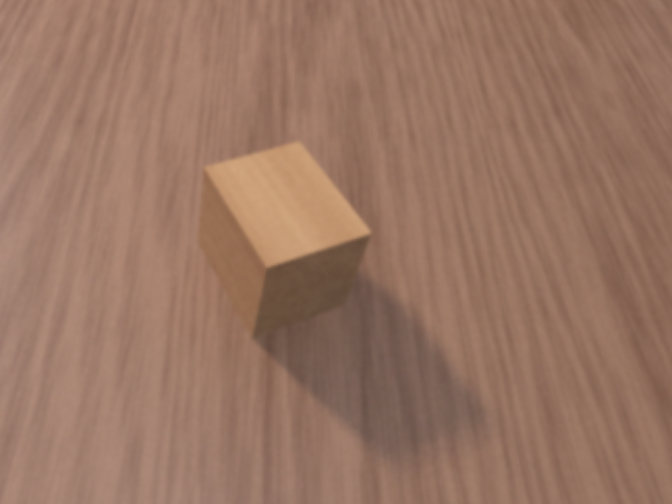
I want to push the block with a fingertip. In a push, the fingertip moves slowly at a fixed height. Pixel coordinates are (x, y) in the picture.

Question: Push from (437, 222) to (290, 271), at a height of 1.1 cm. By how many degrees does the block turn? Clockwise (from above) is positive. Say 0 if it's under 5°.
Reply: 45
